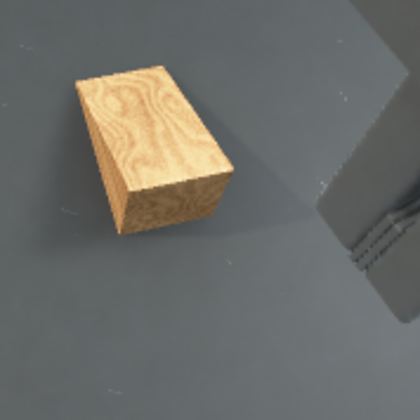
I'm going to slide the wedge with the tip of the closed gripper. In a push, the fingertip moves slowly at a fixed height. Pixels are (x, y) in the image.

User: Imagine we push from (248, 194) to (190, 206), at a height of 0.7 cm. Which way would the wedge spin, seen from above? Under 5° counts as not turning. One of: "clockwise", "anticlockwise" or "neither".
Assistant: clockwise
